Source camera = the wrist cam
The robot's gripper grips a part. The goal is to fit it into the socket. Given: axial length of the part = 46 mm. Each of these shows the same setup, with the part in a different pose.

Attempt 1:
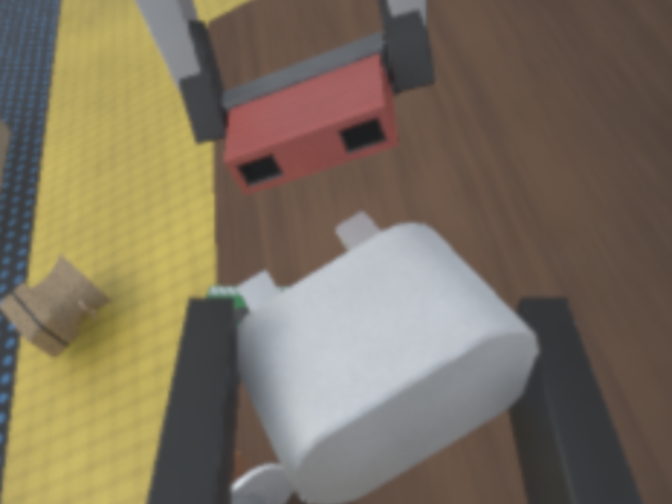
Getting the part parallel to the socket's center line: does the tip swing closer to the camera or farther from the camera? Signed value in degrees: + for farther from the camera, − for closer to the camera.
-9.3

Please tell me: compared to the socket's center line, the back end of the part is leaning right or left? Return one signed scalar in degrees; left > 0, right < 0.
-22.7

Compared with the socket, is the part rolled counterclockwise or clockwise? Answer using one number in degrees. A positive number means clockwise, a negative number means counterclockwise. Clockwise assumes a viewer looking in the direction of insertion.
1.9

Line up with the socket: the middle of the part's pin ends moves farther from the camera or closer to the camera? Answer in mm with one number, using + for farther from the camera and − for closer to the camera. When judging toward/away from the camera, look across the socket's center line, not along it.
-10.4

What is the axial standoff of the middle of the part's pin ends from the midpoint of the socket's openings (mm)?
17.5

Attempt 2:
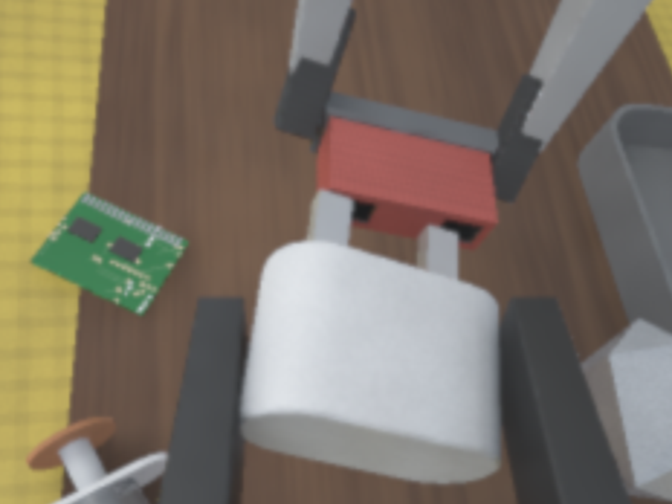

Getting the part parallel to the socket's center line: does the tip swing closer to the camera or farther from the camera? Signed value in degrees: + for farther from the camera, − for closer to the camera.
0.9

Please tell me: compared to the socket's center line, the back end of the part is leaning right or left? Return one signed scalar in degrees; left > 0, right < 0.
4.6

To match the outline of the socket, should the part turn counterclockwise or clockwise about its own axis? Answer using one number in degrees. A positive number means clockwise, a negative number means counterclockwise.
-5.1

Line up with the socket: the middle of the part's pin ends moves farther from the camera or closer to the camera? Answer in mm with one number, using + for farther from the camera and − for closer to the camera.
3.7

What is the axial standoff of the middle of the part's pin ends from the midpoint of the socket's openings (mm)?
1.6

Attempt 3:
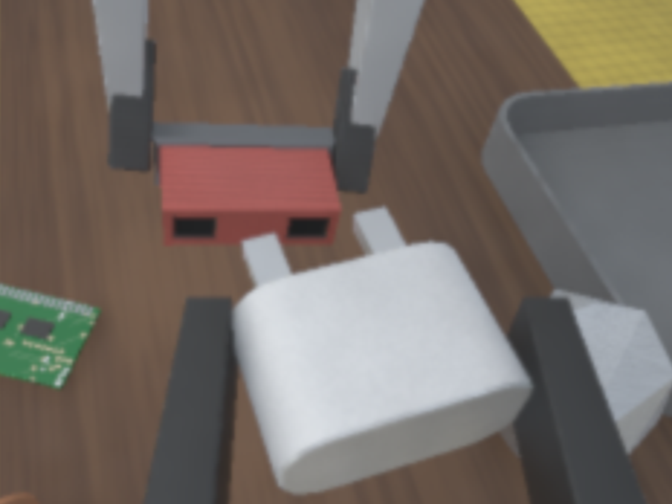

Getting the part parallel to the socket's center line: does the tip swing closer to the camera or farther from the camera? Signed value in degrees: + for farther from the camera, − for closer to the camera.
3.2

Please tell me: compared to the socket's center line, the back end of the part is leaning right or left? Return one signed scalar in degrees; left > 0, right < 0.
-10.4

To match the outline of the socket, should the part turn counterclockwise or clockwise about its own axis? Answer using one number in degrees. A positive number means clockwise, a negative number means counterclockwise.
7.7

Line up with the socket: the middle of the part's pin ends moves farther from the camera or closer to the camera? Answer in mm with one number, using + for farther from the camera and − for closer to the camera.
0.4

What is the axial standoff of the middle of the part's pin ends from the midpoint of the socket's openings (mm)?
3.3

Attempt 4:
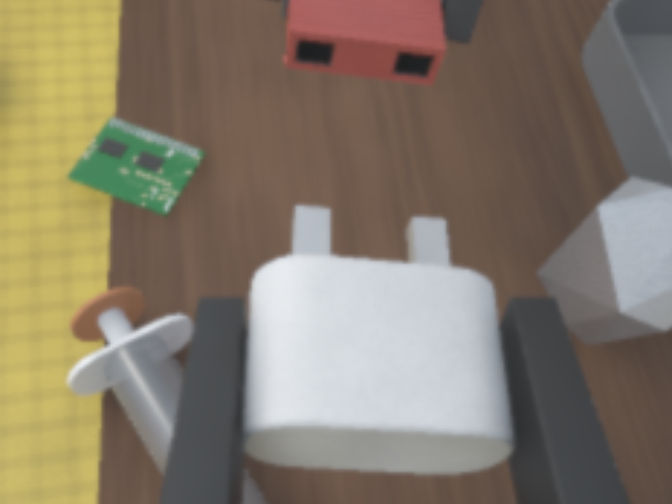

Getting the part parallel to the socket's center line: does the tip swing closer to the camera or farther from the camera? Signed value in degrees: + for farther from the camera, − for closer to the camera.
0.2

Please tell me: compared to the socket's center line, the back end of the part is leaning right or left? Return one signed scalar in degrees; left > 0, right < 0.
-0.1

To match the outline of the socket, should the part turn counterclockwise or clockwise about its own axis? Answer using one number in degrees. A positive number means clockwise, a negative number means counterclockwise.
0.0

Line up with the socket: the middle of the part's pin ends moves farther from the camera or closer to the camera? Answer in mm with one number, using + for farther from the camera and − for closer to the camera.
-0.1

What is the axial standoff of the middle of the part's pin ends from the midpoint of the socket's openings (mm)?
43.4

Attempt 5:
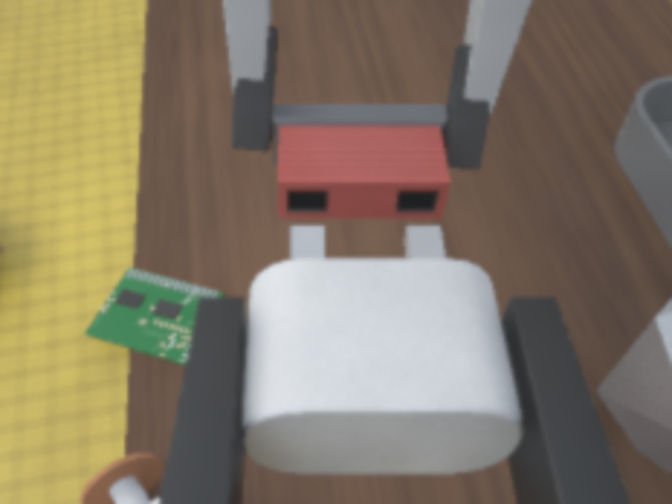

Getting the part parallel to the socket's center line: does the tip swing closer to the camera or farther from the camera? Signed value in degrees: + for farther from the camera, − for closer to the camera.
0.0

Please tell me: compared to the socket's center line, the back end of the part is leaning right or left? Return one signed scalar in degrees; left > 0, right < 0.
0.0

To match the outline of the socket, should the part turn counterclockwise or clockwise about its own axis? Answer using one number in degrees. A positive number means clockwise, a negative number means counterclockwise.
0.0

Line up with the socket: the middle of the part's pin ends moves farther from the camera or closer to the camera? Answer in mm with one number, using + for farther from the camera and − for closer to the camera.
0.0

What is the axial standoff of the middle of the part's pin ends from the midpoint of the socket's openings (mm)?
8.4

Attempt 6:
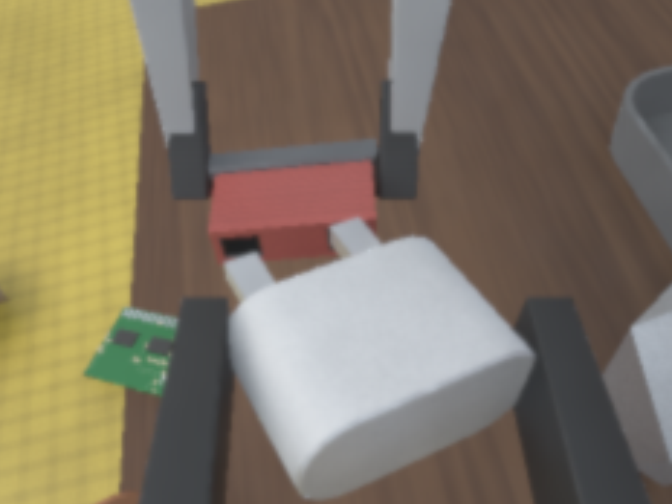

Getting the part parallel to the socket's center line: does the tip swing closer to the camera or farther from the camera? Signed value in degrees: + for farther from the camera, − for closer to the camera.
-3.4

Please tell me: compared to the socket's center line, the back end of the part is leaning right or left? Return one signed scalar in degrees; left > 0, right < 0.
-26.3

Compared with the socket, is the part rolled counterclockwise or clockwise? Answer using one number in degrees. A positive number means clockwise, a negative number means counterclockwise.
6.5

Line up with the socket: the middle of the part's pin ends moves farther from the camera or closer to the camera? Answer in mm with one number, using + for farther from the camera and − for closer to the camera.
5.5

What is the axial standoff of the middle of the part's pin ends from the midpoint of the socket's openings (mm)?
6.3

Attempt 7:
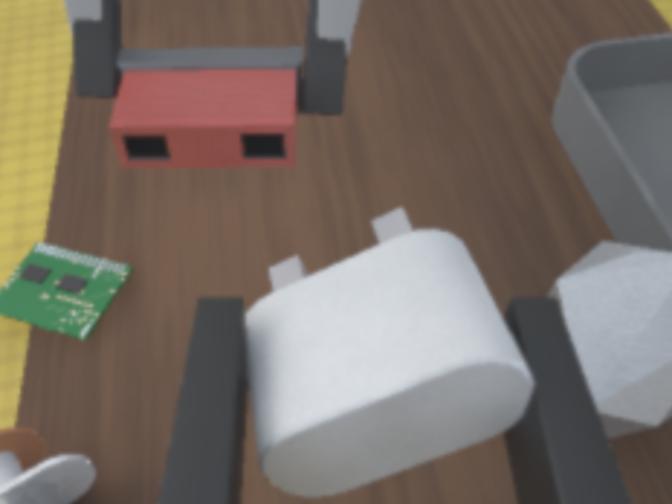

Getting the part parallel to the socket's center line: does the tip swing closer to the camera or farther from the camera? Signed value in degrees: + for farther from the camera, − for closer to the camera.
-7.4

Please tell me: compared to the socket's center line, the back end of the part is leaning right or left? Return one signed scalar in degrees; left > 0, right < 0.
-8.5

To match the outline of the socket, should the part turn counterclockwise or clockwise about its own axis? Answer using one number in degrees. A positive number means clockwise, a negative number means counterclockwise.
23.0

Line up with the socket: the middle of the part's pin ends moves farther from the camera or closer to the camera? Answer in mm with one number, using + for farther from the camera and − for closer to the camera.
-12.8

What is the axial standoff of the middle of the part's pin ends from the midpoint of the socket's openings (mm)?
10.8

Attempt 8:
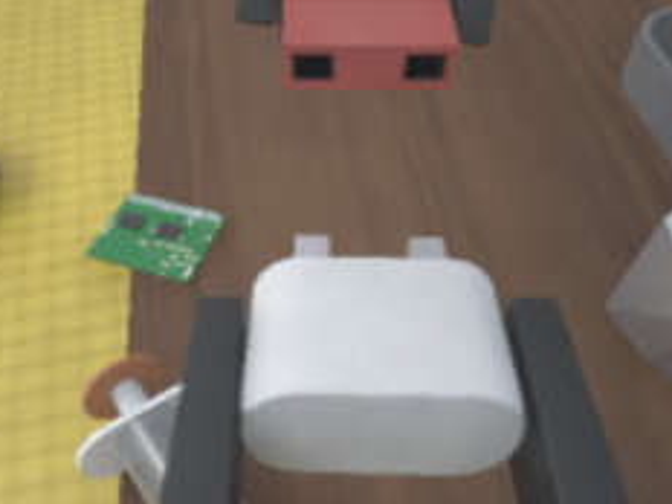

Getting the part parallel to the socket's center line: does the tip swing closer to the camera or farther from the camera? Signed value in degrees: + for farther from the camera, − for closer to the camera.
-7.0

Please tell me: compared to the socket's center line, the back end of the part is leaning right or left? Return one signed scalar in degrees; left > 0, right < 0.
0.3

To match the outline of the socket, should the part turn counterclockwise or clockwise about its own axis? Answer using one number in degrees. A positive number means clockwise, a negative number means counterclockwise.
0.0

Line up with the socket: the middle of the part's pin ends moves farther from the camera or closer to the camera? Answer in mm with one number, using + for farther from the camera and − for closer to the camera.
-19.8

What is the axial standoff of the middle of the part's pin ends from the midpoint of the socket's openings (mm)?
28.1
